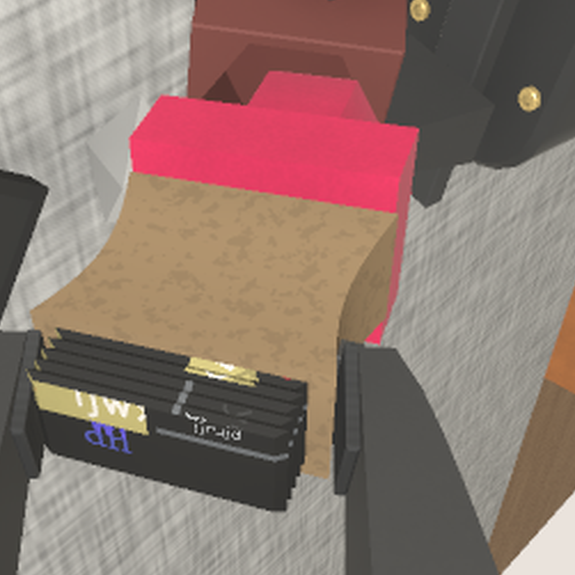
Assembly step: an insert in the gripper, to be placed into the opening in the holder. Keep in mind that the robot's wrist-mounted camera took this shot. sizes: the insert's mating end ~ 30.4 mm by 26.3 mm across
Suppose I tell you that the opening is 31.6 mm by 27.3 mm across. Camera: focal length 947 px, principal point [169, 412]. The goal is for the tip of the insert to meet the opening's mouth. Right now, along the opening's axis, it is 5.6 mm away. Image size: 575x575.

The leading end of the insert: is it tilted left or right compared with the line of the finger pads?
right
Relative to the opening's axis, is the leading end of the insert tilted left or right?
right
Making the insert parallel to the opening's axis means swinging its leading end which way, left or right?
left
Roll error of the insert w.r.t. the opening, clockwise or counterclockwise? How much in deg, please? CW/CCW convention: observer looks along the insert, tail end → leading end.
9.1° counterclockwise
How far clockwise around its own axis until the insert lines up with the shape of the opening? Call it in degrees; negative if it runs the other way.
9.1
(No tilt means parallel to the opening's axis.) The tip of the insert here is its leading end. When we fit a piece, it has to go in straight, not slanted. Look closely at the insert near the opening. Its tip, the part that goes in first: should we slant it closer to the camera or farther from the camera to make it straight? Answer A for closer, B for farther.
A
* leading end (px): [312, 141]
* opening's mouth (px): [284, 114]
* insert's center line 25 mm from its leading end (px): [270, 223]
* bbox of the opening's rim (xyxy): [202, 45, 367, 176]
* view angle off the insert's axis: 34.3°
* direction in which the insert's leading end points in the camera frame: [0.37, -0.70, 0.61]
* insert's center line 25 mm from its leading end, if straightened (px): [301, 245]
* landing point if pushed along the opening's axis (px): [314, 120]
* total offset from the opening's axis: 5.7 mm
